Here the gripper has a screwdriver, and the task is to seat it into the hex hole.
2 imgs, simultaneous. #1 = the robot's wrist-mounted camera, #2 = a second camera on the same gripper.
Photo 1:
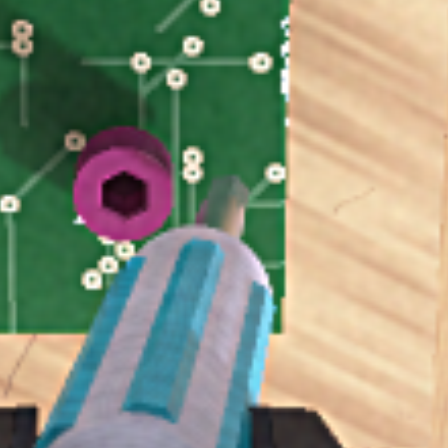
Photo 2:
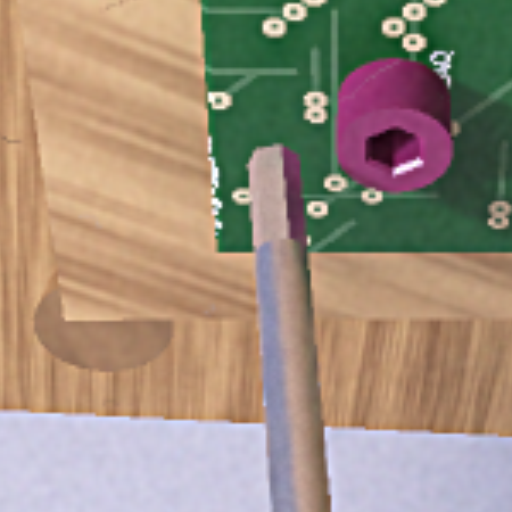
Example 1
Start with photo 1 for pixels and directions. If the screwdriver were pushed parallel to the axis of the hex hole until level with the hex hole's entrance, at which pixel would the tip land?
(228,192)
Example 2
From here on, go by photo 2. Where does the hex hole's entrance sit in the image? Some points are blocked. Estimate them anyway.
(394,151)
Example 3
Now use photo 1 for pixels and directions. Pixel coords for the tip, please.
(228,194)
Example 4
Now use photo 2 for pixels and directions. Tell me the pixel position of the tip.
(273,157)
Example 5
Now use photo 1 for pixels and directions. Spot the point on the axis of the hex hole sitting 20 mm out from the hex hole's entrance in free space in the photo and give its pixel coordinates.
(119,274)
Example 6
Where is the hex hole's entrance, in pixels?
(123,195)
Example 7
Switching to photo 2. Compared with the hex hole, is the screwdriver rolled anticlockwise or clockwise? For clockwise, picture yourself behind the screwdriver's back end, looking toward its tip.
clockwise
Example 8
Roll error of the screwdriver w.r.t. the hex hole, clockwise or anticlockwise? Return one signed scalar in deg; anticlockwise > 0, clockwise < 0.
-18
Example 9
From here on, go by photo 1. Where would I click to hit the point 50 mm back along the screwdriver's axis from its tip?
(186,328)
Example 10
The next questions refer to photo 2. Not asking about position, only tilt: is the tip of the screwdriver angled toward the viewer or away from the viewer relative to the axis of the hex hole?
toward
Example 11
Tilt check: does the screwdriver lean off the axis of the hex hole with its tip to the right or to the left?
left
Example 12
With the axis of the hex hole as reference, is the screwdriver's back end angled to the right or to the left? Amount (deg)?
right, 6°
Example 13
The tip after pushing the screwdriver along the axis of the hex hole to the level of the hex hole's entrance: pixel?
(273,153)
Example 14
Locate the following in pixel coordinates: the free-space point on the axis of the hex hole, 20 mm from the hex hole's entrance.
(398,329)
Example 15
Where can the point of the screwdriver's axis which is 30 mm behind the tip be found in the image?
(298,476)
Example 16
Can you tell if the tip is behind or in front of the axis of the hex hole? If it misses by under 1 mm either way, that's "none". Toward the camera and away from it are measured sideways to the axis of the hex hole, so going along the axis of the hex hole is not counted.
none
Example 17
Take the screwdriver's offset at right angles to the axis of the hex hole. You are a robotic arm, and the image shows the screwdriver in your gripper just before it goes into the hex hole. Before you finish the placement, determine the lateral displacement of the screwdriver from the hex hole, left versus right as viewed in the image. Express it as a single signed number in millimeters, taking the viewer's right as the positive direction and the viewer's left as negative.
-10 mm
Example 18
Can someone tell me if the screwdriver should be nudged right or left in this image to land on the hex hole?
It should be nudged right.
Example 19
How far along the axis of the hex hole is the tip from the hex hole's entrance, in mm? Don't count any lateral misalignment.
1 mm
